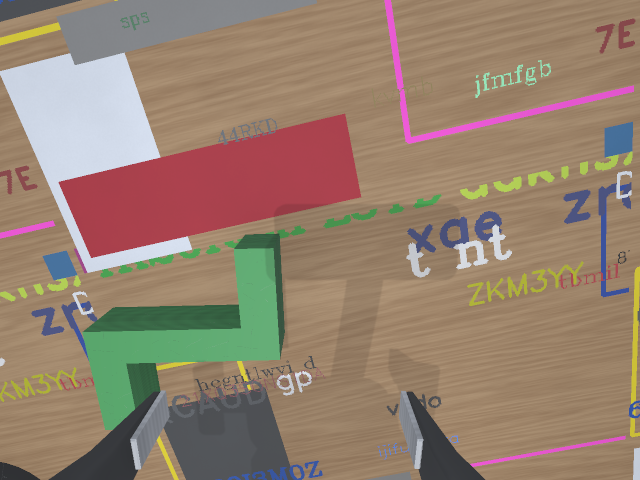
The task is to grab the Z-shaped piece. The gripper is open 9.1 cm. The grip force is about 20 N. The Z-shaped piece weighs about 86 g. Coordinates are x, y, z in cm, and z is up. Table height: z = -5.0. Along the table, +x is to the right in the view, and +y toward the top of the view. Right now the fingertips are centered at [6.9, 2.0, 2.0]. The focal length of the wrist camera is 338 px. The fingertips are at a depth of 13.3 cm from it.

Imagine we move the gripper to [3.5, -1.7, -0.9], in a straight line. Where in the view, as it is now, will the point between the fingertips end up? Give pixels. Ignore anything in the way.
[224, 421]

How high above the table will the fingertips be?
4.1 cm

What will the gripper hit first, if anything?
Nothing

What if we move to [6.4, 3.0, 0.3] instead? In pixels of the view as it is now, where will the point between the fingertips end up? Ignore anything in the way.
[276, 353]

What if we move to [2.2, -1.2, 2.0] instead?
[175, 466]

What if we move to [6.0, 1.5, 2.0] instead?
[263, 413]

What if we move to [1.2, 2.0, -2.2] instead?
[180, 343]

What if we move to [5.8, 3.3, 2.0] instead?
[255, 374]

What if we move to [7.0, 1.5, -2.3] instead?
[295, 349]
